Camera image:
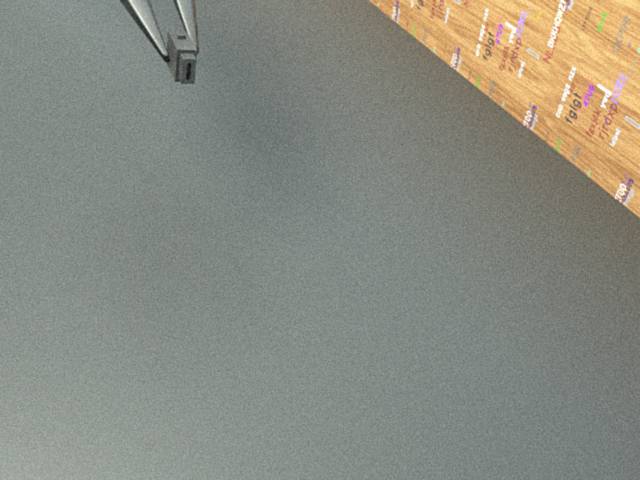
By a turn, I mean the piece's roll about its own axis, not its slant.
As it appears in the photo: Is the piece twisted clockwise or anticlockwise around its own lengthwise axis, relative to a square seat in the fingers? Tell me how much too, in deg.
19 degrees clockwise
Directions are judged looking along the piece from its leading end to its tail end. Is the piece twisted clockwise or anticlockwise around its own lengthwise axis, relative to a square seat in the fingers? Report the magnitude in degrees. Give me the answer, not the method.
19 degrees clockwise
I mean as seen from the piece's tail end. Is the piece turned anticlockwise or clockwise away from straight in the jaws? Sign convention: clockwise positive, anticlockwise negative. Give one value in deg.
-19
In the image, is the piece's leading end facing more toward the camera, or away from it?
Toward
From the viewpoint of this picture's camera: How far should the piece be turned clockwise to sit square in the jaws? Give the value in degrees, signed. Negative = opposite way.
-19
